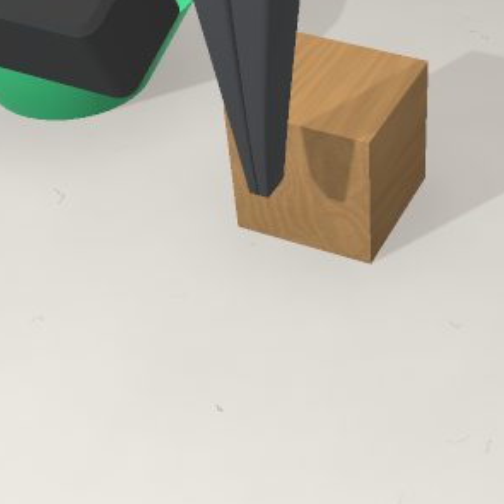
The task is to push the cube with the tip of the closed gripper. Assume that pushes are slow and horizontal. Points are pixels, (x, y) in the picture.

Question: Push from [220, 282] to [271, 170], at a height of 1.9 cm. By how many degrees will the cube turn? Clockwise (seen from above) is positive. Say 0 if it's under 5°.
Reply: 23
